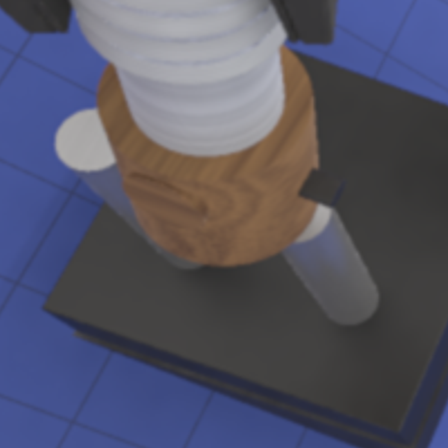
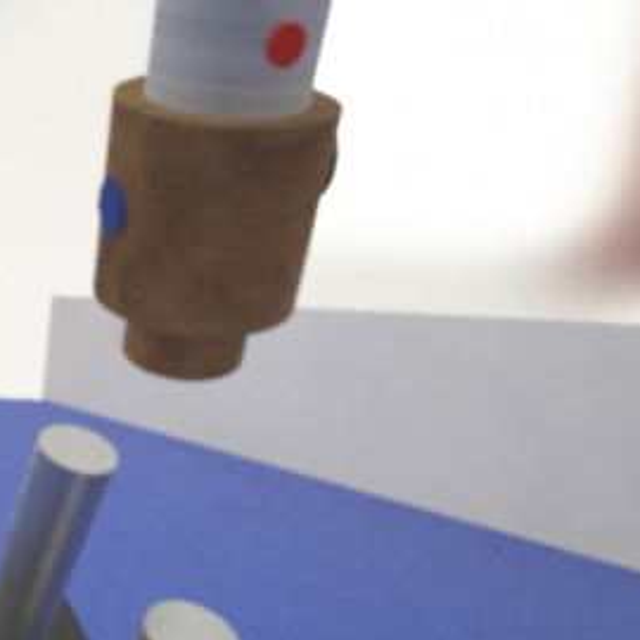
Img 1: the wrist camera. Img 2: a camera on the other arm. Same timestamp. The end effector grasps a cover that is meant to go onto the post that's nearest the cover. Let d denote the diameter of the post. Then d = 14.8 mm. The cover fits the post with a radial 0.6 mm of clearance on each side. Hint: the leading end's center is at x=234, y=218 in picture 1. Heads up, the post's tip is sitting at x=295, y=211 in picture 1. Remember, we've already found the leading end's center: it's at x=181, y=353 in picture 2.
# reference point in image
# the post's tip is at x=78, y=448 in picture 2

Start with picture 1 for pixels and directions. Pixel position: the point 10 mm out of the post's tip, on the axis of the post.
x=284, y=193

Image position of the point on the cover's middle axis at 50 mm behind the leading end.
x=199, y=55

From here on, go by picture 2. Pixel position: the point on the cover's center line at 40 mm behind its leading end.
x=227, y=92

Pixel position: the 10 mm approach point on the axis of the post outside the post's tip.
x=96, y=401

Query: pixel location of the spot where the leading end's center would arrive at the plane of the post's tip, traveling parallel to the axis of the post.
x=138, y=456

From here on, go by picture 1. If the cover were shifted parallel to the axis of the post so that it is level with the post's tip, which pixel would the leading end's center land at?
x=263, y=254

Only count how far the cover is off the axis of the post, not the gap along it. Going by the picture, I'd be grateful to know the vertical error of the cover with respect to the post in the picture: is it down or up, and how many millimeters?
Down, 10 mm

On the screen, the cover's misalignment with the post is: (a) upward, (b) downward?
(b) downward

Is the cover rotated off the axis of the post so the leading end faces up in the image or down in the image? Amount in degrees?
Down, 9°

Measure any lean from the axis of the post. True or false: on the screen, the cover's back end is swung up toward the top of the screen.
True

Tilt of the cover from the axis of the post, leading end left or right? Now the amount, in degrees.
Left, 8°

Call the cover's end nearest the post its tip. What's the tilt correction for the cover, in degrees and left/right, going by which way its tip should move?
8° right
